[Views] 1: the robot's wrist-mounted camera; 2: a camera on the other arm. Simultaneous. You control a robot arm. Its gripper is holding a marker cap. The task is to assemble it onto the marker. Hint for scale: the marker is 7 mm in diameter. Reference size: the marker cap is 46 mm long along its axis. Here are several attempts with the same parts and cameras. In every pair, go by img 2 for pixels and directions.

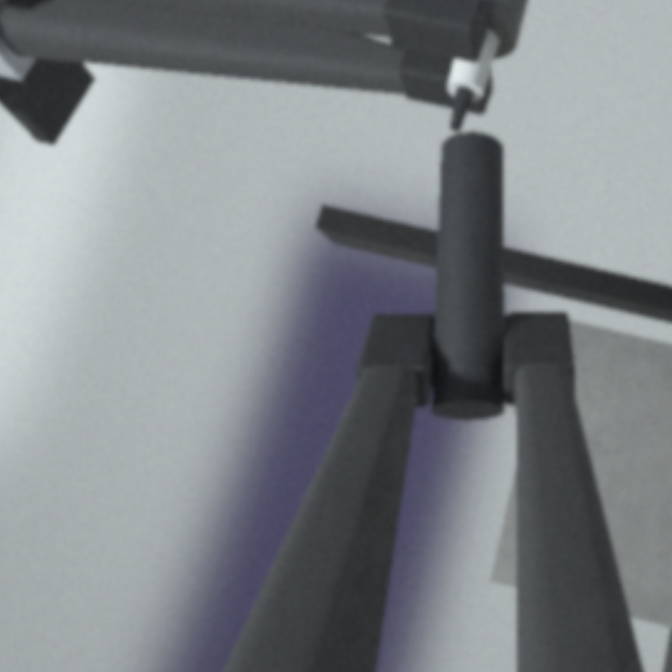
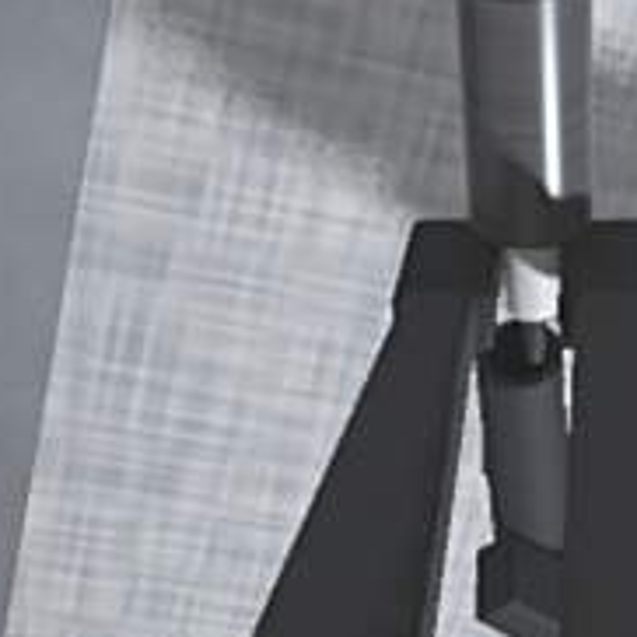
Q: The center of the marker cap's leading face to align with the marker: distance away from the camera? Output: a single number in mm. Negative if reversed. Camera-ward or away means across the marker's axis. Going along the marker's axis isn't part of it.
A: -3.5
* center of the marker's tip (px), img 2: [535, 357]
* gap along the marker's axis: 1.9 mm

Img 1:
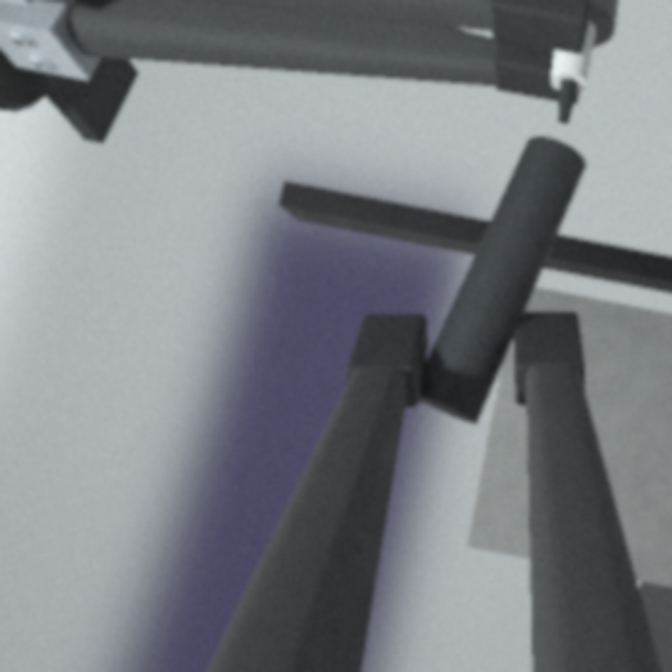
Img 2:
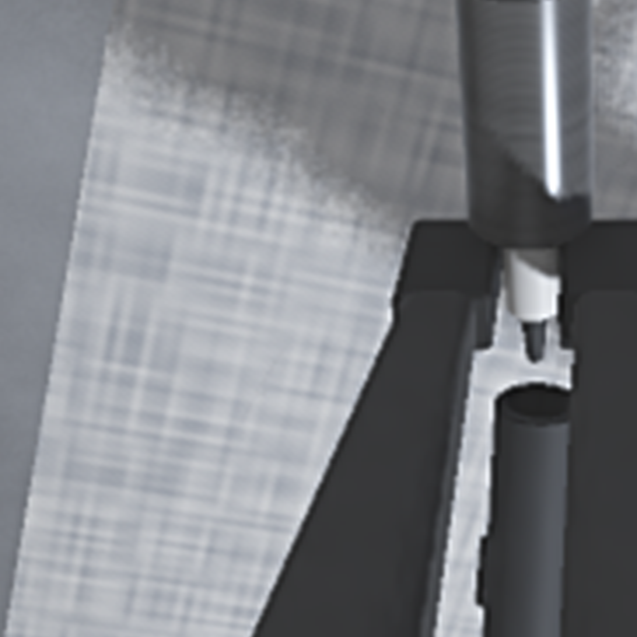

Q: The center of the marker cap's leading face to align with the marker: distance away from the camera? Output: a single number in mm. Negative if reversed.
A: +0.3
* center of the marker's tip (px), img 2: [535, 357]
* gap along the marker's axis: 6.5 mm

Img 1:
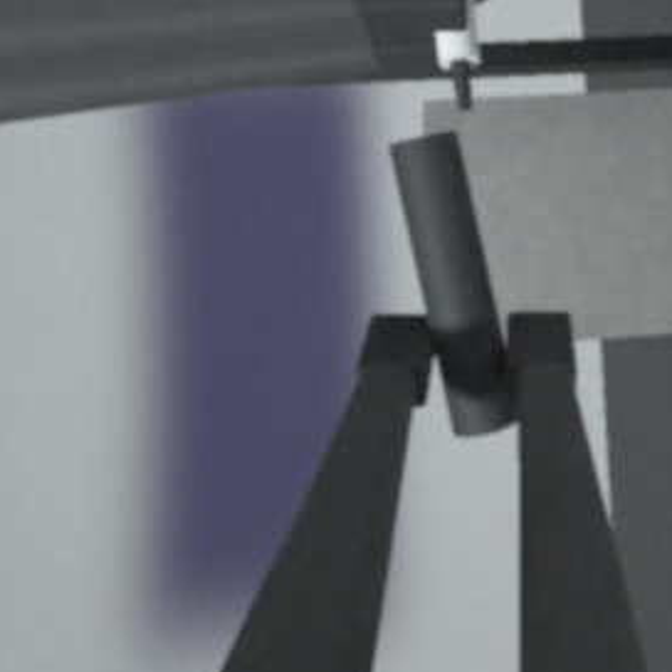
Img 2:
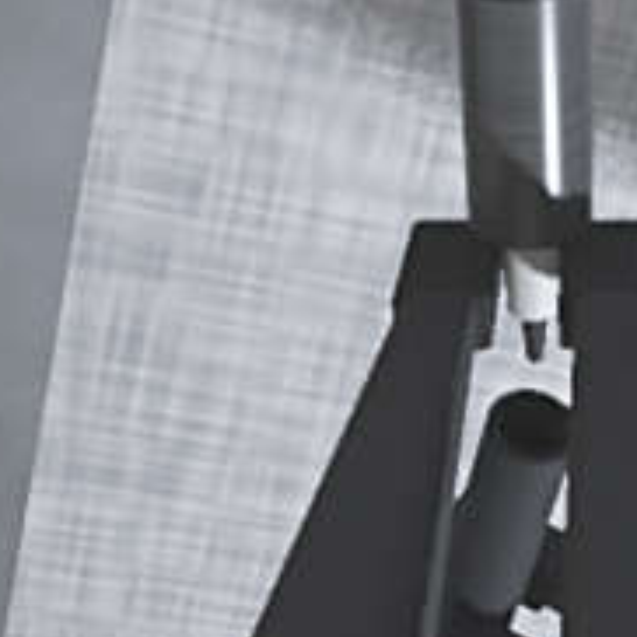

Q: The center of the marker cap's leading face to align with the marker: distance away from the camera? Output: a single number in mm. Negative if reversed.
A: +7.0
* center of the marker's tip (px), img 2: [535, 357]
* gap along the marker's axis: 3.9 mm

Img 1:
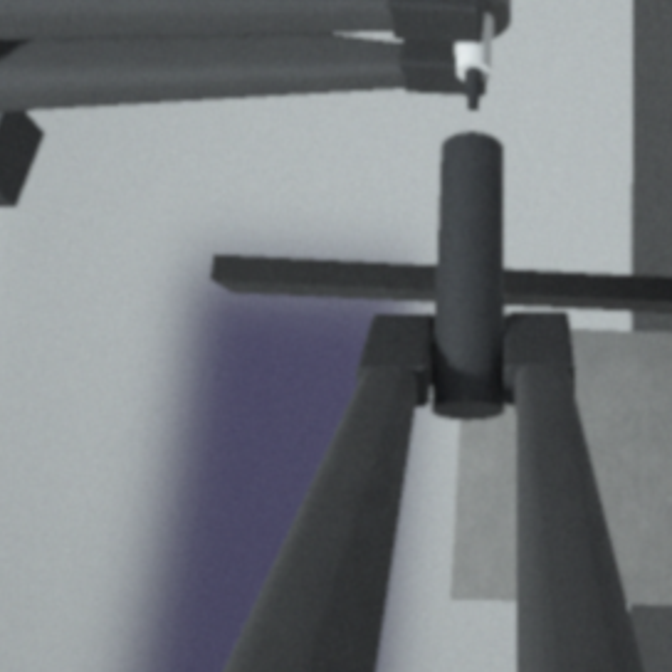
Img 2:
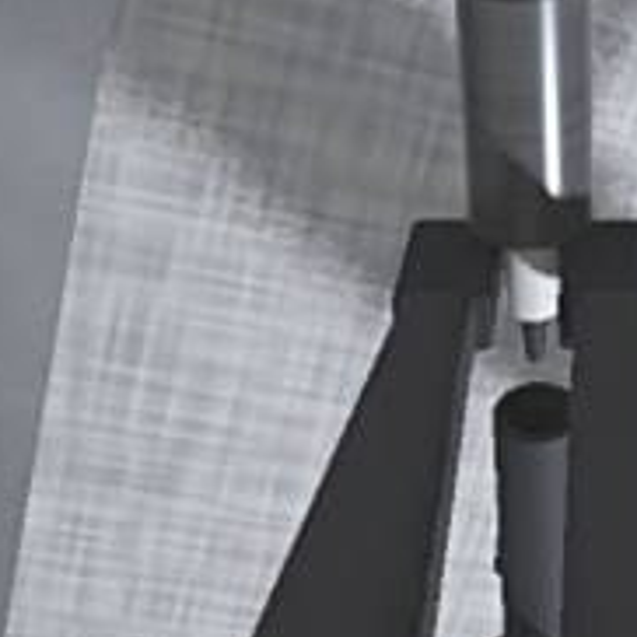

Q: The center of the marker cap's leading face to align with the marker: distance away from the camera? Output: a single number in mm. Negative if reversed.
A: 0.0
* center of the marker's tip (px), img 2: [535, 357]
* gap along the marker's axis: 8.1 mm

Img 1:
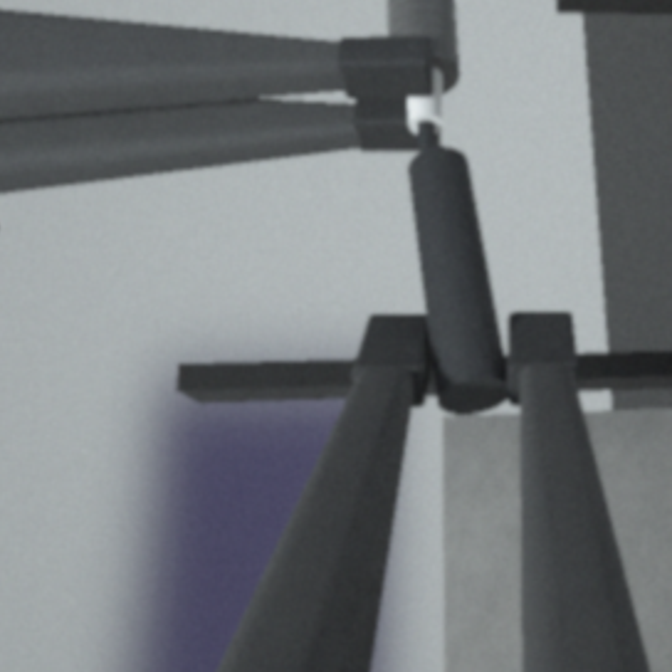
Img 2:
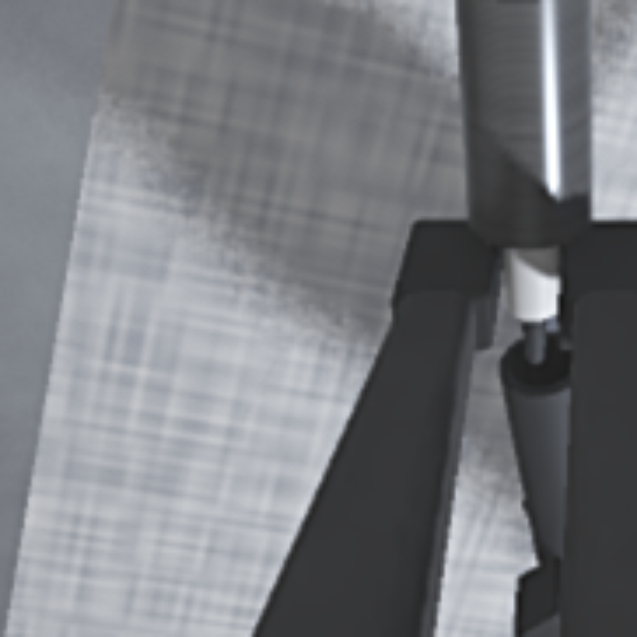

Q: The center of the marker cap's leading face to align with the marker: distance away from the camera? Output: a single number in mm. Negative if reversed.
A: -1.9
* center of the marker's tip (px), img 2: [535, 357]
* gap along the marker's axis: 2.2 mm
